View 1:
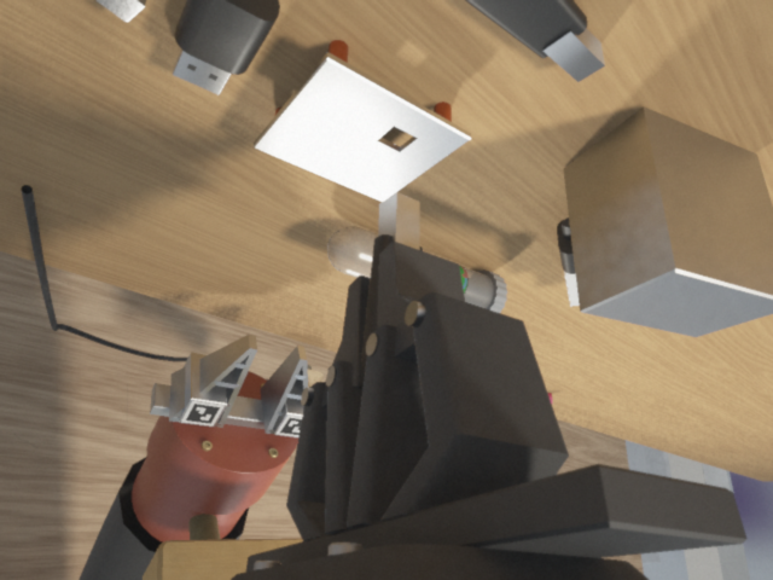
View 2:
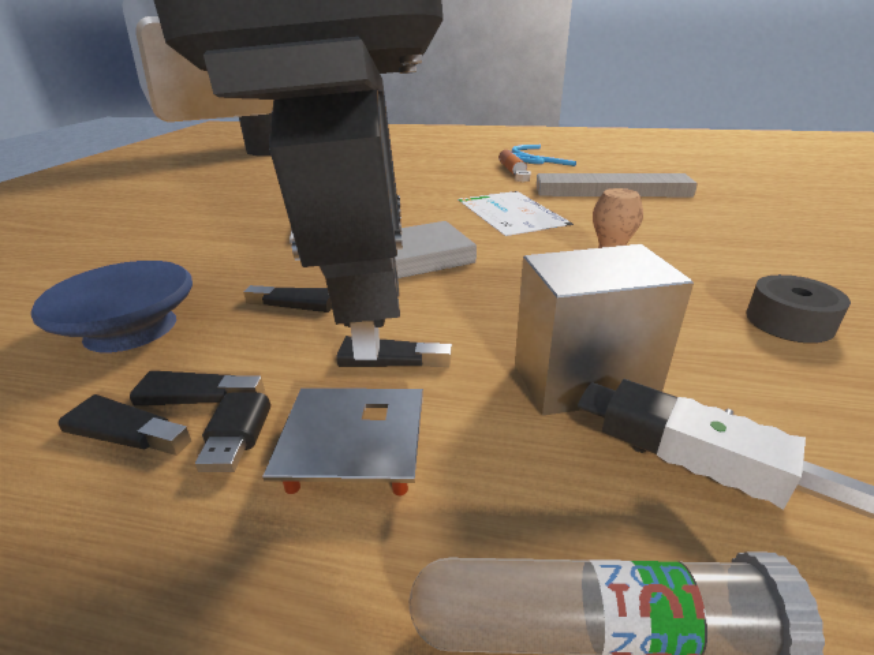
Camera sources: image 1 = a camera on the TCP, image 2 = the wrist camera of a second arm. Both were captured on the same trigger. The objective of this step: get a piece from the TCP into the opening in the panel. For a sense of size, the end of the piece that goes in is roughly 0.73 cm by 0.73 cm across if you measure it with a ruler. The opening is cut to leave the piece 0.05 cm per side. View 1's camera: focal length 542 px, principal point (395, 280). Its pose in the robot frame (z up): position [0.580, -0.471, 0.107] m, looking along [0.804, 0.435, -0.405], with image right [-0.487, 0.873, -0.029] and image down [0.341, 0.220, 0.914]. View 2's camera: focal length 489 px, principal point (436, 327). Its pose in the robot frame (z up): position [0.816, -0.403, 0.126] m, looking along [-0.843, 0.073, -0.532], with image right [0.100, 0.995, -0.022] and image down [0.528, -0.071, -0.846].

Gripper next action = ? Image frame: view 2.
Shift the piece 3.6 mm closer to the camera. Then guide it straight in.

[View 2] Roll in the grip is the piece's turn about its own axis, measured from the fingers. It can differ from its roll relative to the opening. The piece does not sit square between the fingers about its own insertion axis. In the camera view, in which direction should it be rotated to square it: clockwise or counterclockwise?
Counterclockwise

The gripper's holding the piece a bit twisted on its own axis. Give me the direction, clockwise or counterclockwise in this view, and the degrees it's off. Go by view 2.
Clockwise, 7°
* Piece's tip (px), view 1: (399, 202)
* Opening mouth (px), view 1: (396, 139)
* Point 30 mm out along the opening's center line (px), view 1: (393, 235)
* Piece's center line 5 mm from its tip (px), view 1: (399, 219)
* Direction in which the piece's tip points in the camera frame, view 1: [0.02, -0.93, 0.38]
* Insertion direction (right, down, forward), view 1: [0.03, -0.91, 0.40]
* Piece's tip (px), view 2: (367, 353)
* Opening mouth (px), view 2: (375, 411)
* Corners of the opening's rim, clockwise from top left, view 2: (365, 403), (388, 403), (385, 420), (361, 419)
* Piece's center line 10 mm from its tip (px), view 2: (364, 327)
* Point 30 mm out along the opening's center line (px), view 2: (366, 339)
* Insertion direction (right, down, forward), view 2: [0.02, 0.85, 0.53]
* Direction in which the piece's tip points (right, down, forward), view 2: [0.00, 0.84, 0.55]
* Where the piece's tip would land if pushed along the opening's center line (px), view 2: (373, 404)
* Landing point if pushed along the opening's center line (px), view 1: (401, 131)
